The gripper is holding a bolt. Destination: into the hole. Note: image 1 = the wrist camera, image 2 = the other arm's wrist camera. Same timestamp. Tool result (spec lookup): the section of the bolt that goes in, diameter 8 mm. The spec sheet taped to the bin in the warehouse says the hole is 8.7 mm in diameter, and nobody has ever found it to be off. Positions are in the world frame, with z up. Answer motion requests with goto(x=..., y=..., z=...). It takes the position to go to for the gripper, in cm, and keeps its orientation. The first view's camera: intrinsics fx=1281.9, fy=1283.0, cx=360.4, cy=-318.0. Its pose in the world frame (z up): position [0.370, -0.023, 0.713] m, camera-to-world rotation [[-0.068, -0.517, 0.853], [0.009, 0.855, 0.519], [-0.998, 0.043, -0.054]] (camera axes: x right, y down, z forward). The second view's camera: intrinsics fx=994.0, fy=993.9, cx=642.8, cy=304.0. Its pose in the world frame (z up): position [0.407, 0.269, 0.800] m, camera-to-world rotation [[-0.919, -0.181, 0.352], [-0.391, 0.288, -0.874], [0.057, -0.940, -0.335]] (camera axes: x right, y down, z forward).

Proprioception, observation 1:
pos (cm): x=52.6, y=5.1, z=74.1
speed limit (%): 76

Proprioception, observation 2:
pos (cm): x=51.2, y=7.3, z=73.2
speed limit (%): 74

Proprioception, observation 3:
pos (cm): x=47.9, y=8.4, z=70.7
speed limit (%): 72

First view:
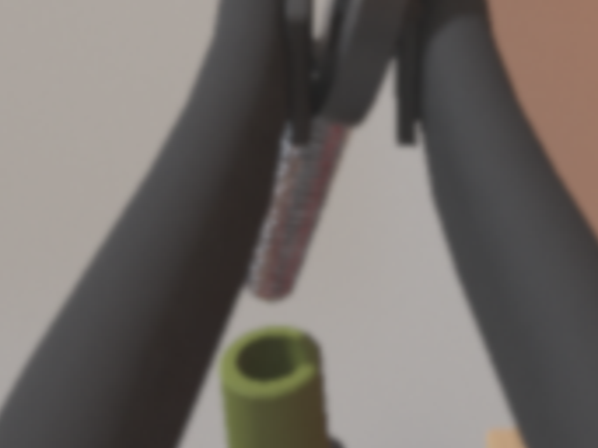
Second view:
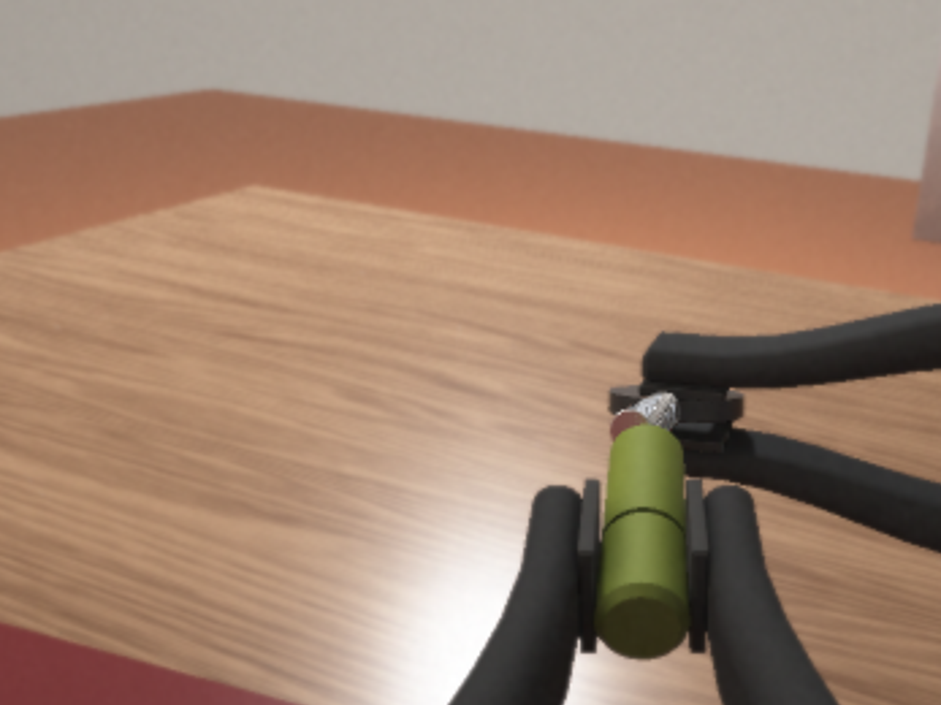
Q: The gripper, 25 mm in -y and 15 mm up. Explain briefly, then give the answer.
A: Now at x=47.9, y=8.4, z=70.7
Move by x=0.0, y=-2.5, z=1.5
x: 47.9 + 0.0 = 47.9
y: 8.4 - 2.5 = 5.9
z: 70.7 + 1.5 = 72.2
Answer: goto(x=47.9, y=5.9, z=72.2)
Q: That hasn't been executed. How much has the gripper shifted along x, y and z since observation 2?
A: x=-3.3, y=1.1, z=-2.5
